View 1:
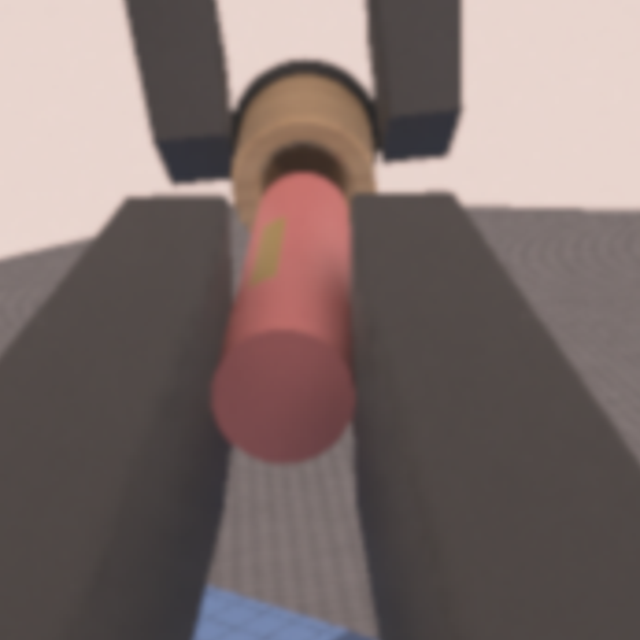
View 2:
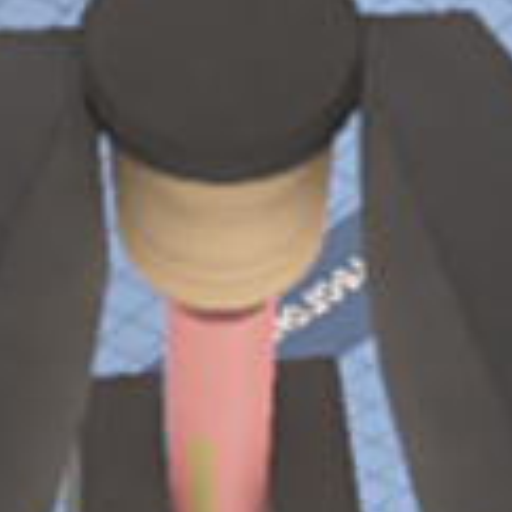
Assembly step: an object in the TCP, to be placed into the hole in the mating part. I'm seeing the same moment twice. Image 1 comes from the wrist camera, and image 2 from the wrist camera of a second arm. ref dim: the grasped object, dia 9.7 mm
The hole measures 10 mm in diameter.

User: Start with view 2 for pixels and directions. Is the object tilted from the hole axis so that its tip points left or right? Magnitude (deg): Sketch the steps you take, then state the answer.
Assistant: Tip at (220, 275)
30 mm back along its center line: (218, 450)
If it were straight, that would be at (219, 417)
The difference has a component of 0.4 px left
At about 10.09 px/mm, that's 0.4 / 10.09 = 0.0 mm
Its back end leans asin(0.0 / 30) = 0° that way
Answer: 0°

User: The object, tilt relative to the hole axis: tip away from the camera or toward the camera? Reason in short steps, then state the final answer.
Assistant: Tip at (220, 275)
30 mm back along its center line: (218, 450)
If it were straight, that would be at (219, 417)
The difference has a component of 34.5 px toward the camera
At about 9.76 px/mm, that's 34.5 / 9.76 = 3.5 mm
Its back end leans asin(3.5 / 30) = 7° that way, so its tip points away from the camera
Answer: away

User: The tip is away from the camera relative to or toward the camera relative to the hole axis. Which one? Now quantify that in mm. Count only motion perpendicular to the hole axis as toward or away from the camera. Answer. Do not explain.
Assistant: 0.0 mm
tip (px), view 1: (303, 218)
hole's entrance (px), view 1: (303, 188)
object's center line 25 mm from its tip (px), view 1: (295, 284)
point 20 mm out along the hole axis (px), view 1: (301, 253)
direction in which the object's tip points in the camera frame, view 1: [0.04, -0.19, 0.98]
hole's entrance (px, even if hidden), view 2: (220, 215)
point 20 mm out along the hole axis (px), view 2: (219, 328)
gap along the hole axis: 9.8 mm
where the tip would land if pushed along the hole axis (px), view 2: (220, 216)
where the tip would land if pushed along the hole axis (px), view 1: (304, 188)
